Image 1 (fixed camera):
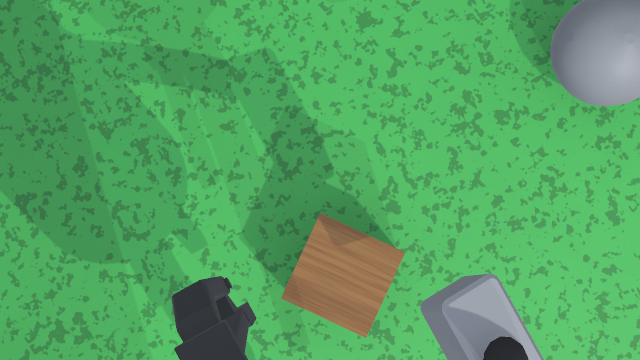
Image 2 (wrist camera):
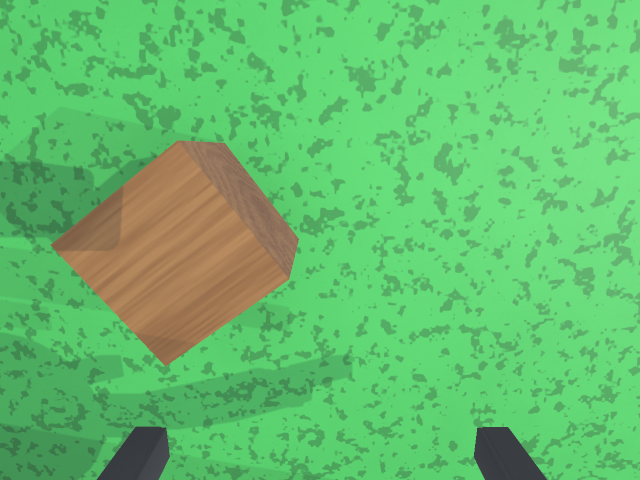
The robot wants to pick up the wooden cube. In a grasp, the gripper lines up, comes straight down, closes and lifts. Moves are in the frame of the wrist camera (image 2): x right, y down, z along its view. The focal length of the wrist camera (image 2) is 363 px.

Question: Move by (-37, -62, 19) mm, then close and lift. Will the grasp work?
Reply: Yes

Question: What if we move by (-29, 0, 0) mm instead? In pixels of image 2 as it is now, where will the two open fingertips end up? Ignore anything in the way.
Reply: (58, 441) and (364, 441)
